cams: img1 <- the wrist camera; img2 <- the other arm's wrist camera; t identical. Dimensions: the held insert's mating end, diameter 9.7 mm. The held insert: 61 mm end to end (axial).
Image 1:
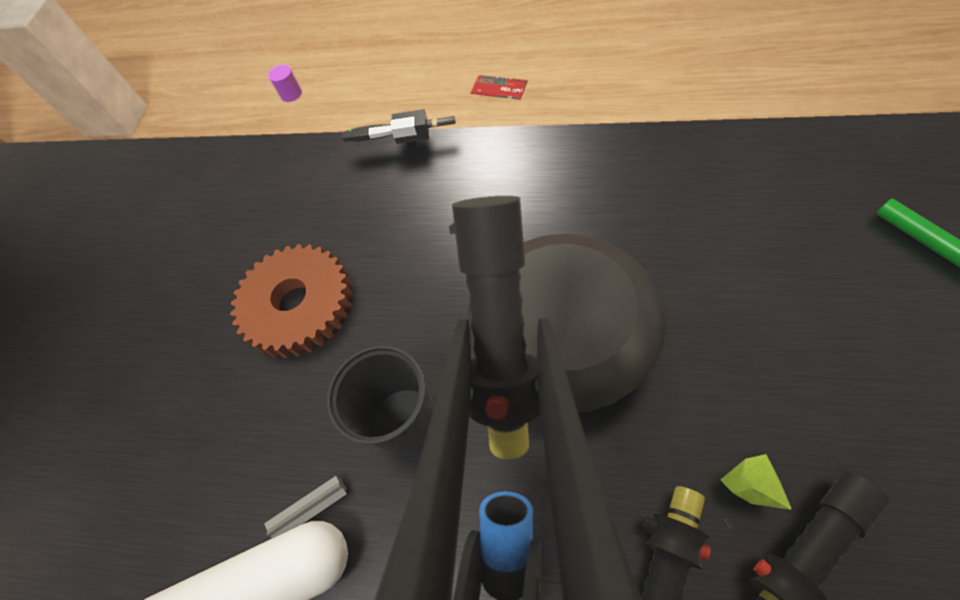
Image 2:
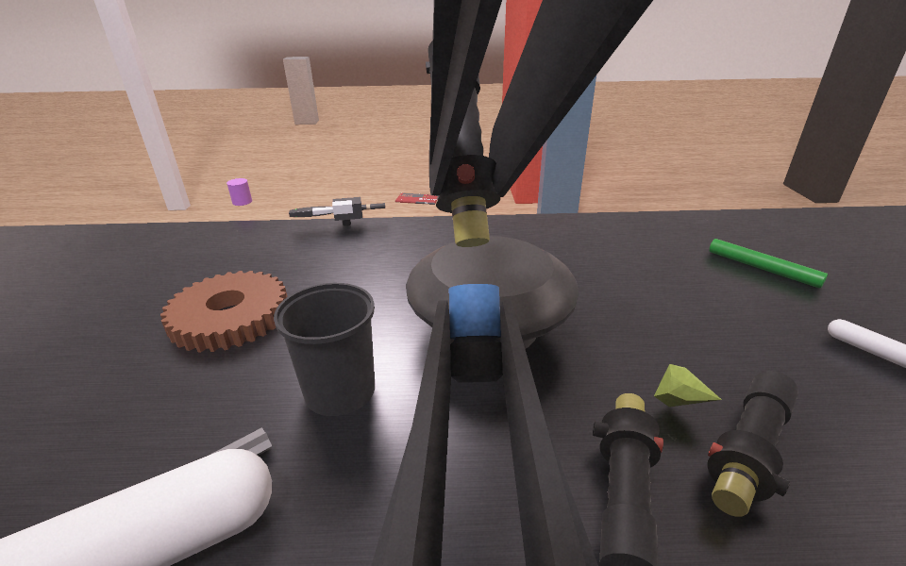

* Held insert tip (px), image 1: (509, 447)
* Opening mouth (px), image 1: (506, 509)
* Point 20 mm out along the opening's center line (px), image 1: (505, 440)
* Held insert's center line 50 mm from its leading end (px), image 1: (490, 252)
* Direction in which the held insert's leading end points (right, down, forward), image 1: [0.10, 0.94, 0.32]
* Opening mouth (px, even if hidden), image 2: (473, 288)
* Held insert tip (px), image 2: (472, 242)
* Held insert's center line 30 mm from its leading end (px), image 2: (461, 143)
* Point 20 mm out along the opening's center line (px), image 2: (471, 215)
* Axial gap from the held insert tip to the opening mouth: 14.1 mm
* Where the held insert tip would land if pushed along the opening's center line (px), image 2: (474, 292)
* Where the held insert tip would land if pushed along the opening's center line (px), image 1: (510, 494)
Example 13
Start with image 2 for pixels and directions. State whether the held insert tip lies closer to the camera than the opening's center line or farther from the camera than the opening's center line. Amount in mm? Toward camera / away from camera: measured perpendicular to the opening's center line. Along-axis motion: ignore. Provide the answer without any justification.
Farther, 5.7 mm
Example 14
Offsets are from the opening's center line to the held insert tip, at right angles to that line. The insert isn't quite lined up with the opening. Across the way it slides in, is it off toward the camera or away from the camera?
away
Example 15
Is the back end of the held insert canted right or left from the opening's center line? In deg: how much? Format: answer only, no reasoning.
Left, 4°
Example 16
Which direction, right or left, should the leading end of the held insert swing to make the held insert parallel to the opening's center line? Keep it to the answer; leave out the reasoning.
Left
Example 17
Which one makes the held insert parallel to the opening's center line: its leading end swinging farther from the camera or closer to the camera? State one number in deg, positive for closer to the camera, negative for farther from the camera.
1
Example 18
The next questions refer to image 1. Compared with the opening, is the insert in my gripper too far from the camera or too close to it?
It's too far from the camera.
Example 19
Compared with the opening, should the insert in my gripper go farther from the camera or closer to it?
It should go closer to the camera.
